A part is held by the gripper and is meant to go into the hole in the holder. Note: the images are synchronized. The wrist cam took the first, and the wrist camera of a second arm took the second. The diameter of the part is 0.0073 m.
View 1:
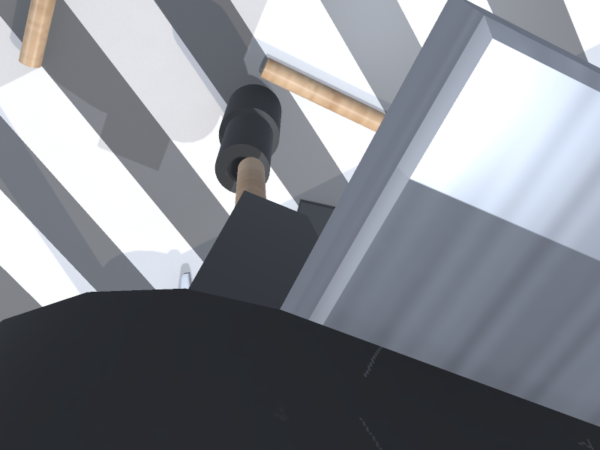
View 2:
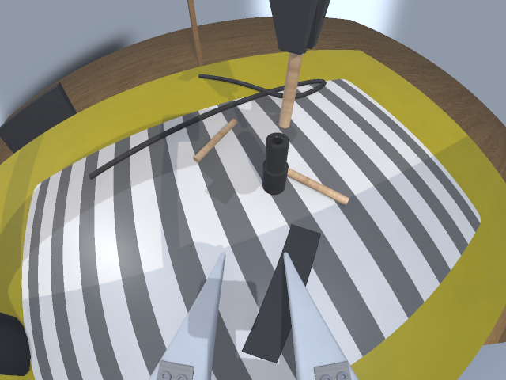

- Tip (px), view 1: [251, 170]
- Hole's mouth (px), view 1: [242, 169]
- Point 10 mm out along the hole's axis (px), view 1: [239, 184]
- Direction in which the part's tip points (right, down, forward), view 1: [-0.07, -0.38, 0.92]
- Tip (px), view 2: [284, 125]
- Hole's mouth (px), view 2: [277, 140]
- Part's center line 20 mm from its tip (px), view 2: [288, 98]
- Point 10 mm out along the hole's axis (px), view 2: [278, 128]
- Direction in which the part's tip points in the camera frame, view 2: [-0.06, 0.65, 0.76]
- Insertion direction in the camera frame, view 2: [0.02, 0.57, 0.82]
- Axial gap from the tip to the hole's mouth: 10.2 mm
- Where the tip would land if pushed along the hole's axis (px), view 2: [283, 136]
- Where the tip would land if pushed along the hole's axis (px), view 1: [253, 155]

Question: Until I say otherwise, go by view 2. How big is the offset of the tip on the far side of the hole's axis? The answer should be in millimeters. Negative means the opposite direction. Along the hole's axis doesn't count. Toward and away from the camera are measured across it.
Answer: 4.4

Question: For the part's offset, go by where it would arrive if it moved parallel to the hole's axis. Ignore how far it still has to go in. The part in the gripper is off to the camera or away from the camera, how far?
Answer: Away from the camera, 4.4 mm.

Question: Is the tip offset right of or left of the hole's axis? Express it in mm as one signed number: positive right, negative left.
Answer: 3.4

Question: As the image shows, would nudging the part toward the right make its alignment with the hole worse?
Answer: Yes

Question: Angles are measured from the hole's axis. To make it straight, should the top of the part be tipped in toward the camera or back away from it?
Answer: It should be tipped 6.3 degrees in toward the camera.

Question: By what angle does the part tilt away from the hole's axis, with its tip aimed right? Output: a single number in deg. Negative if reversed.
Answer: -4.0

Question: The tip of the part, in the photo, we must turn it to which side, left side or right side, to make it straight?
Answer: right

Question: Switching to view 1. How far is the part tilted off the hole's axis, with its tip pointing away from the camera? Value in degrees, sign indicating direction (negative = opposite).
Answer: 7.0
